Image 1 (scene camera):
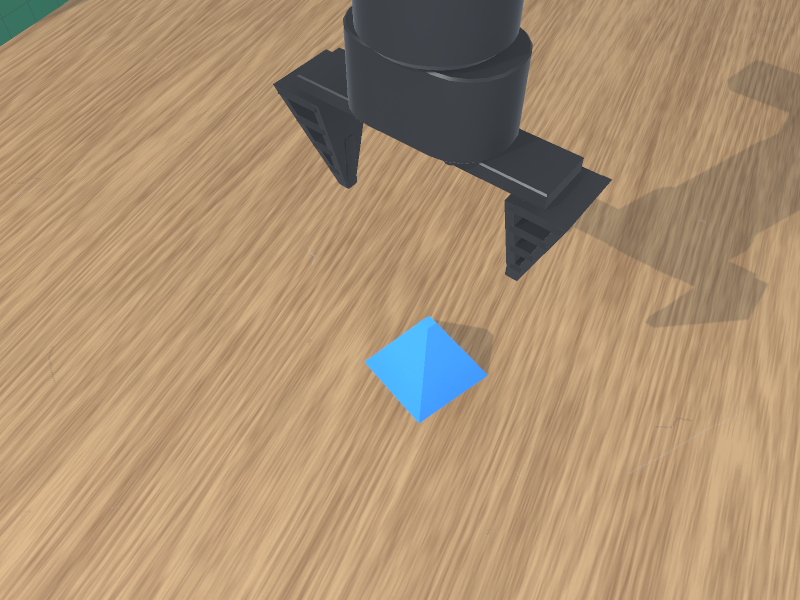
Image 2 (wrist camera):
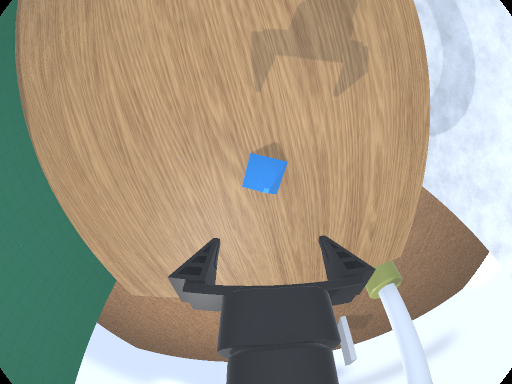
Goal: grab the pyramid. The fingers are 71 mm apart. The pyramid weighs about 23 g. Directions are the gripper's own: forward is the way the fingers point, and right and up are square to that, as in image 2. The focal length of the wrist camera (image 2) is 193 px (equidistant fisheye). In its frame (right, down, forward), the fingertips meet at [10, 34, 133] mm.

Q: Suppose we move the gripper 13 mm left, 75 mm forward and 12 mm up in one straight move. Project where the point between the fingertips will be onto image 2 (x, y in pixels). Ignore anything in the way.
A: [252, 178]

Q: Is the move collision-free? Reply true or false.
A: true

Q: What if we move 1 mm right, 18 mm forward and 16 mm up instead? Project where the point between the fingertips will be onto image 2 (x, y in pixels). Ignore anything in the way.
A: [270, 208]

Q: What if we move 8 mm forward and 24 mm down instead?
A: [268, 255]
